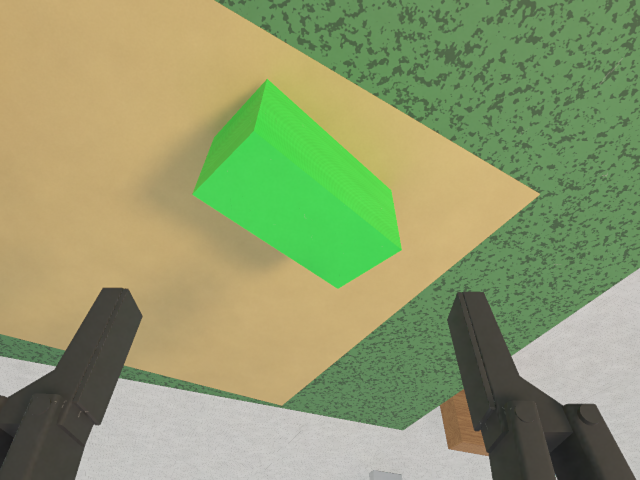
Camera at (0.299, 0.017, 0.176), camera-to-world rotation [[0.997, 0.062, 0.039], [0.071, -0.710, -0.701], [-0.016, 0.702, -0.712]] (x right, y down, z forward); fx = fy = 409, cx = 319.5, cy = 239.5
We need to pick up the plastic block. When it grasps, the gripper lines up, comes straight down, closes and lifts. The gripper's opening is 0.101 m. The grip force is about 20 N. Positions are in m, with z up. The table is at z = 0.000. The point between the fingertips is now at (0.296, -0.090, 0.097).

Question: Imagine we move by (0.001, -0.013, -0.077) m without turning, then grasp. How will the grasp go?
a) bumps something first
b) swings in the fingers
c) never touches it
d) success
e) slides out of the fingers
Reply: d

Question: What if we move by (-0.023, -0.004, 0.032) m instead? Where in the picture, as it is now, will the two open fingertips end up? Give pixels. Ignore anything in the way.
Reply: (12, 402) and (388, 408)

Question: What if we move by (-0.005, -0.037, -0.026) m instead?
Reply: (167, 304) and (402, 307)

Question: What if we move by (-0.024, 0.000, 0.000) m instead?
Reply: (59, 298) and (377, 302)

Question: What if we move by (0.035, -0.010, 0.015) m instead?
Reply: (240, 366) and (563, 371)
